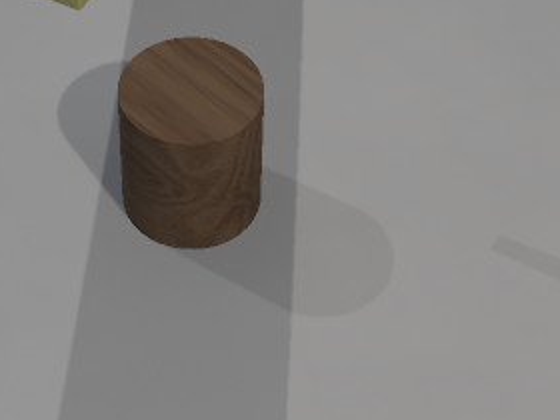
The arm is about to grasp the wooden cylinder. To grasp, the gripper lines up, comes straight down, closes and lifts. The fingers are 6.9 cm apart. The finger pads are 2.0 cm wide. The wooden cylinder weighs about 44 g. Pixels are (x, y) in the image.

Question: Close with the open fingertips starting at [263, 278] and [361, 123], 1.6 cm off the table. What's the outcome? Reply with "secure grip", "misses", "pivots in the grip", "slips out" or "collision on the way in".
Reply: misses
